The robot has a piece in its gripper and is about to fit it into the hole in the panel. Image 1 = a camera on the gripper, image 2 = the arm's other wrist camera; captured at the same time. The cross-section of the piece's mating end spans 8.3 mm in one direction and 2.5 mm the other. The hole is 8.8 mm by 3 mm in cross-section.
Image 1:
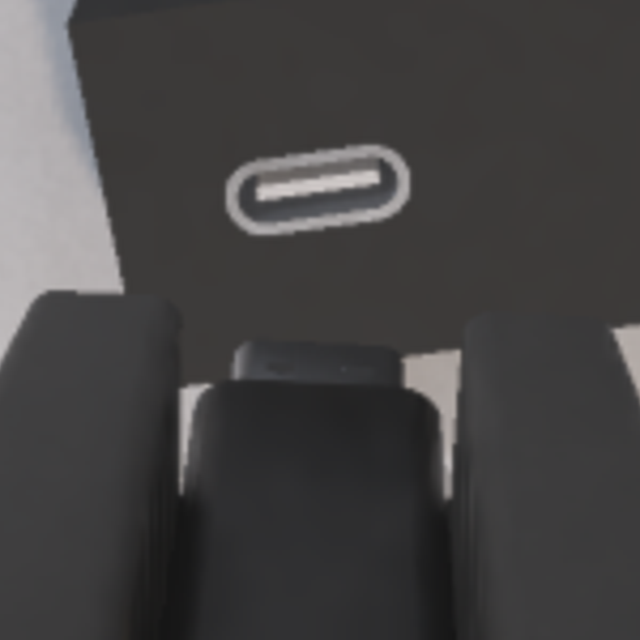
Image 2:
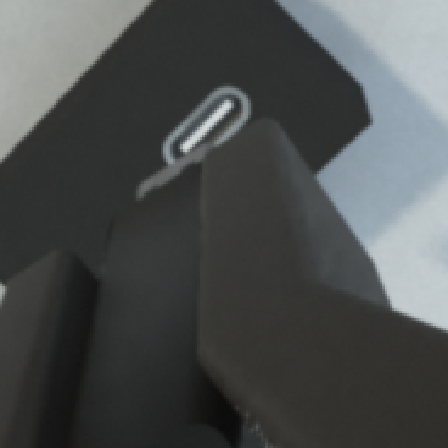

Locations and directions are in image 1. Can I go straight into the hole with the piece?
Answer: Not yet. Turn the piece 12° anticlockwise, as seen from its tail end. Move the piece 0.6 mm to the left and 2.9 mm nearer to the camera. Then push it straight in.
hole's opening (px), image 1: [317, 190]
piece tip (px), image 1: [319, 364]
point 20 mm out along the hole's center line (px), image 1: [308, 340]
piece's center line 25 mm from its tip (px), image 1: [308, 633]
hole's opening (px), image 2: [206, 129]
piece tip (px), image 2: [179, 174]
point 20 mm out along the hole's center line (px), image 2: [203, 216]
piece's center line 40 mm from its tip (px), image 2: [156, 445]
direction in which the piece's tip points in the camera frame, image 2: [0.01, -0.49, 0.87]
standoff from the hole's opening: 16.2 mm
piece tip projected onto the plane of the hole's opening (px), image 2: [184, 108]
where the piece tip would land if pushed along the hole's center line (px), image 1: [325, 241]
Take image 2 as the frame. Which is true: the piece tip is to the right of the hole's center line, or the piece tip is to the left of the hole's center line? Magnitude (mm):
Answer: left, 2.2 mm
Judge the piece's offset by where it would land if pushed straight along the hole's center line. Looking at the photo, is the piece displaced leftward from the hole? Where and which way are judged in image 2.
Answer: Yes
